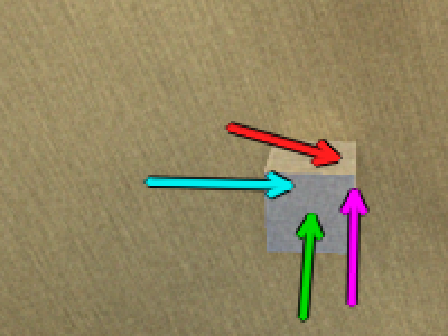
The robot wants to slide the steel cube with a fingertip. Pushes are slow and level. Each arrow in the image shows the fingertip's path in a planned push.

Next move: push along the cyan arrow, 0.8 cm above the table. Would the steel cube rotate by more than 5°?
No
